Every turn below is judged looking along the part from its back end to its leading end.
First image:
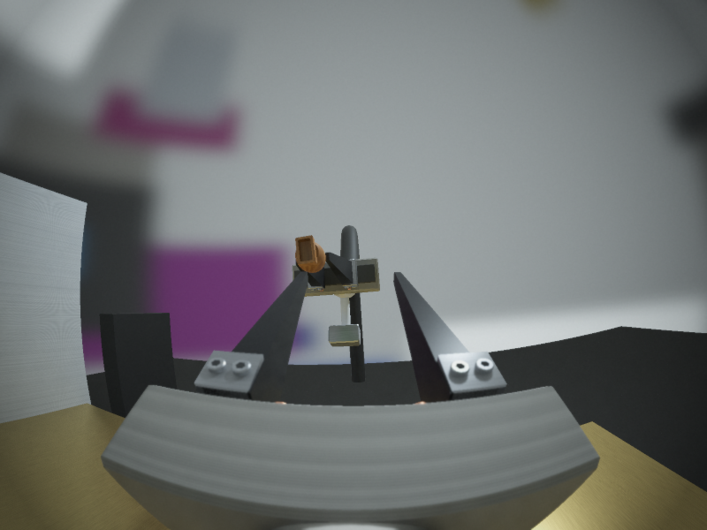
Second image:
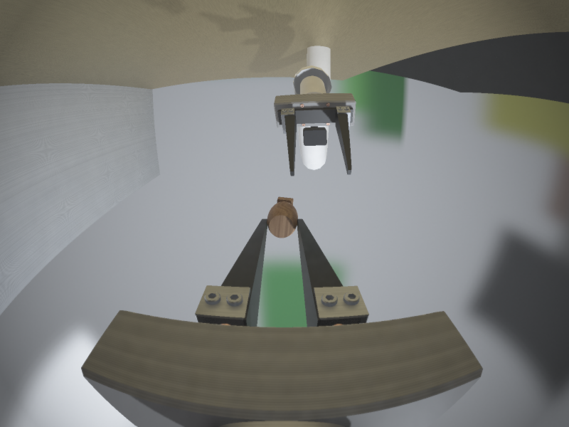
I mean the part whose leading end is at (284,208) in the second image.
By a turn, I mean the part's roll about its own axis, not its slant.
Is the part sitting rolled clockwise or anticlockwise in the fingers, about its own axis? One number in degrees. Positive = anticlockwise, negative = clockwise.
-4.9
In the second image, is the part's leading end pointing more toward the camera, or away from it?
away
